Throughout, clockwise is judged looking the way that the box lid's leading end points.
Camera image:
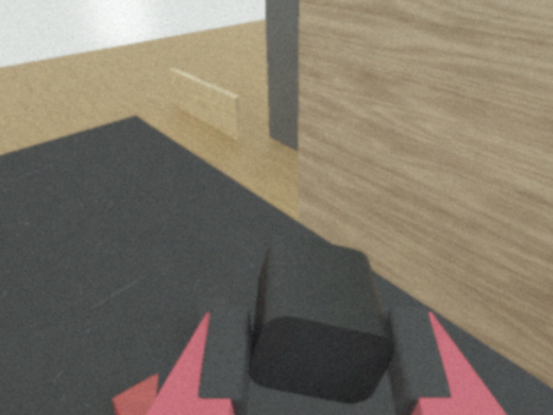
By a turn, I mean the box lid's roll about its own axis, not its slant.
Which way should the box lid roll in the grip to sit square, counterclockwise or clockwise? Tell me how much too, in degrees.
Counterclockwise, 16°
